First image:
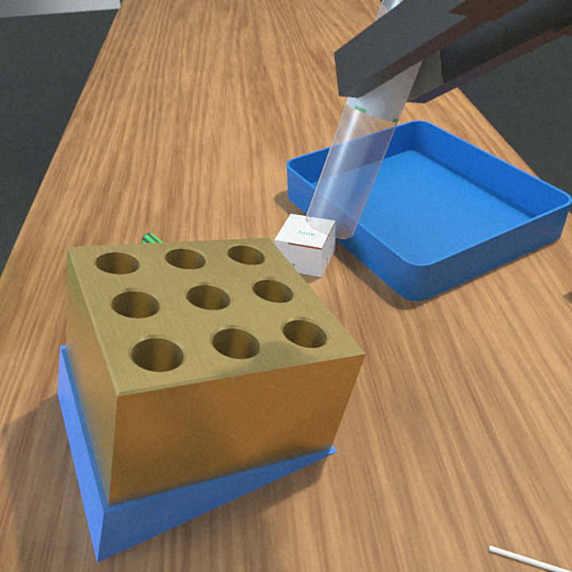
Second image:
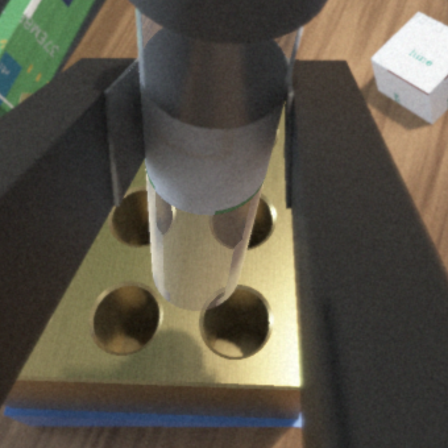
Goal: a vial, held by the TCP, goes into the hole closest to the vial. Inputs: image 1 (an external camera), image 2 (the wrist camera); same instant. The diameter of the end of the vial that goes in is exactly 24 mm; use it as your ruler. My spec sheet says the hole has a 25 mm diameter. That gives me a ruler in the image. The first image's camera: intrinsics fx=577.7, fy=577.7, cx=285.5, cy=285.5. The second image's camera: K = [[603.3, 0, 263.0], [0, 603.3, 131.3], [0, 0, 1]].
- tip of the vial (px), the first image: (328, 228)
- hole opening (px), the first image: (305, 331)
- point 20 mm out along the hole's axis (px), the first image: (314, 302)
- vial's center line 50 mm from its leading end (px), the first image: (366, 126)
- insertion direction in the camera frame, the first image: [-0.21, 0.82, 0.52]
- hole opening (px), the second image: (236, 321)
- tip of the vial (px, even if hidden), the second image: (196, 268)
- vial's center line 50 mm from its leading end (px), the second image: (205, 176)
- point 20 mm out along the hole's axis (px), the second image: (233, 305)
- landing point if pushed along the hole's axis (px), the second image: (215, 331)
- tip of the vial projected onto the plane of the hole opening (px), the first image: (297, 338)

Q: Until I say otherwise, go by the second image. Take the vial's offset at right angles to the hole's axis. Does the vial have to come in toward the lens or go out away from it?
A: out

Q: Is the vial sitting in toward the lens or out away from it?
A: in

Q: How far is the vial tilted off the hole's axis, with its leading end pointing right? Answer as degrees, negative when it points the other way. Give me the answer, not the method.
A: -8

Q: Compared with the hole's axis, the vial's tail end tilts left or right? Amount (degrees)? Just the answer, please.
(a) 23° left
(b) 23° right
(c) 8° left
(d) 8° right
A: d

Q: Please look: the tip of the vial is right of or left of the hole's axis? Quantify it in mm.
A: left, 8 mm

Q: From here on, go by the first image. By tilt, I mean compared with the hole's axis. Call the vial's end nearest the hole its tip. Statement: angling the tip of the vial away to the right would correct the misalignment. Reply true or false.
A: true
